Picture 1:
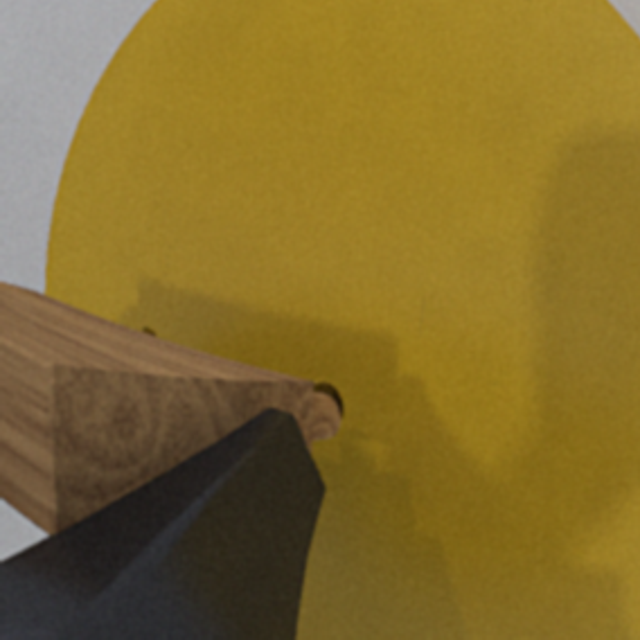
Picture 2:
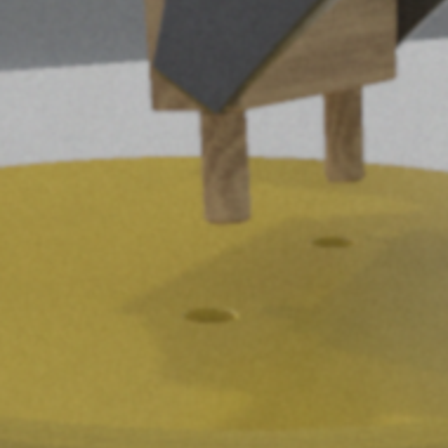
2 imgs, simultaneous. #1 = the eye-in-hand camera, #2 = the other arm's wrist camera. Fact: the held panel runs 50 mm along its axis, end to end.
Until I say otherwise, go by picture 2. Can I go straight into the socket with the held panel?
Not yet. Tilt the held panel's tail end 3.2 degrees right and 5.2 degrees to the near side, pivoting on its leading end. Move the held panel 2.0 mm left and 5.5 mm to the near side. Then slide it straight in.
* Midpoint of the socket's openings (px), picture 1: (224, 374)
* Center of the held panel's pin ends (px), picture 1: (208, 383)
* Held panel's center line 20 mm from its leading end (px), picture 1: (110, 376)
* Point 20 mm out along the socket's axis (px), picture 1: (133, 378)
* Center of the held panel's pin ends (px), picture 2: (291, 199)
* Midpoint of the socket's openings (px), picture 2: (276, 275)
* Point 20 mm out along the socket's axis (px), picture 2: (278, 131)
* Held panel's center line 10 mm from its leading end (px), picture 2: (288, 127)
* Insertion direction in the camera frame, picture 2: [-0.03, 0.93, 0.37]
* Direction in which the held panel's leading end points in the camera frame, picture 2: [0.03, 0.96, 0.28]
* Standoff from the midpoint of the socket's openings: 9.5 mm
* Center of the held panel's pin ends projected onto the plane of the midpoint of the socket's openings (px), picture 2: (290, 265)
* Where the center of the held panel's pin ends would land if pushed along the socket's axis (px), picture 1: (249, 380)
